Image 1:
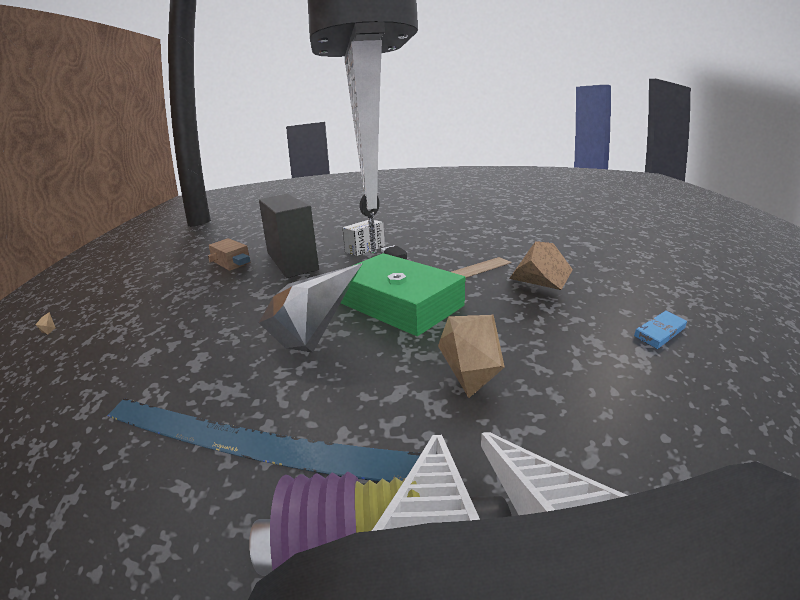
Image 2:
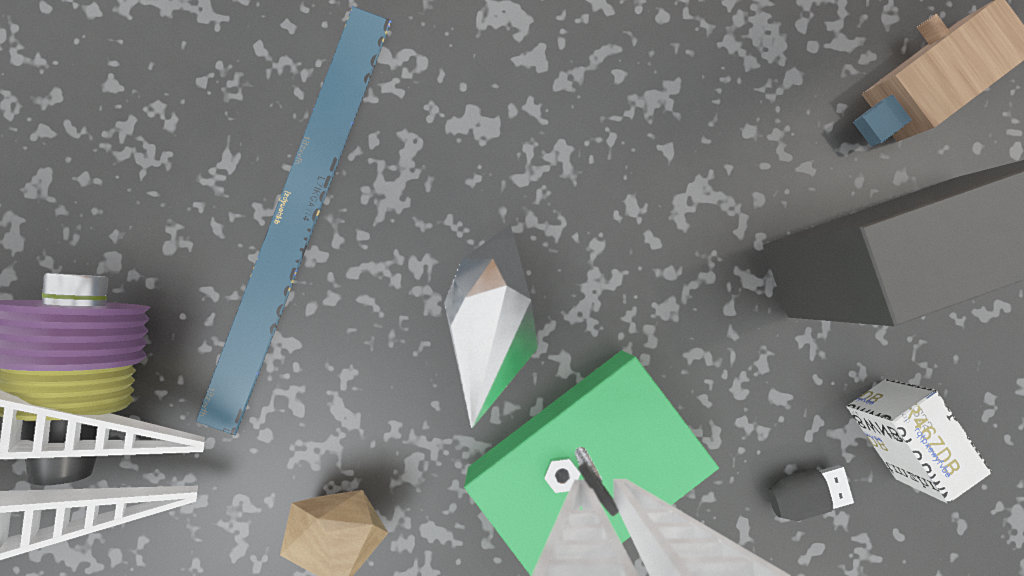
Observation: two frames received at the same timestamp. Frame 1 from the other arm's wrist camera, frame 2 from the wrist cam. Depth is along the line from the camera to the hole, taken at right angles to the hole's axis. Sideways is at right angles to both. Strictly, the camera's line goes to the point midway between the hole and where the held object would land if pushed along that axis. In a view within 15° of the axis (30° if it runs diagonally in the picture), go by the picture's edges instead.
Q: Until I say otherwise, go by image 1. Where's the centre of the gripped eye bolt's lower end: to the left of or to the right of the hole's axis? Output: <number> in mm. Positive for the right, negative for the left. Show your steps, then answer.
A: Leading end at [373, 251], hole at [396, 276]
Gap along the axis ≈ 16.6 mm
Pushed straight in, it lands at [375, 276]
Its miss has a component of 21.1 px to the left
Scale that way ≈ 1.58 px/mm
Offset = 21.1 / 1.58 = 13.4 mm
Final answer: -13.4

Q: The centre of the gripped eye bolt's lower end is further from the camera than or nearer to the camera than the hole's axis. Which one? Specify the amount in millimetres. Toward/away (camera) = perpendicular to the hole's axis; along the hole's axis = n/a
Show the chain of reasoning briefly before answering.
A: Image 1: leading end at [373, 251], hole at [396, 276]
Image 2: leading end at [580, 452], hole at [562, 476]
Let g be the gap along the axis, d the offset away from image 1's camera, and s the offset to the right in image 1
s ≈ -13.3 mm
In image 1 it looks 16.0 mm out along the axis: 0.92 g + 0.39 d + 0.01 s = 16.0
In image 2 it looks 7.7 mm across the axis (right is positive): 0.9 d - 0.43 s = 7.7
Solving: g = 16.6 mm, d = 2.2 mm
Final answer: 2.2 mm further
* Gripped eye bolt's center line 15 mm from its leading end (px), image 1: [371, 228]
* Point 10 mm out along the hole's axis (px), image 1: [395, 261]
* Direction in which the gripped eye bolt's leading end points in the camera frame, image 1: [0.05, 0.89, 0.45]
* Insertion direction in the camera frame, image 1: [0.05, 0.89, 0.45]
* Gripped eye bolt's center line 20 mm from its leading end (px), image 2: [591, 475]
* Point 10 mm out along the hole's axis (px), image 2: [566, 486]
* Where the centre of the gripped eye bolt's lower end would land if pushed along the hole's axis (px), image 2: [573, 438]

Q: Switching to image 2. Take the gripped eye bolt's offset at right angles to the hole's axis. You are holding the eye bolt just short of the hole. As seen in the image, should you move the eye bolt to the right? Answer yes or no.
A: No

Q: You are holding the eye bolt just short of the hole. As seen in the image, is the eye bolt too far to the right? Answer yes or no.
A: Yes
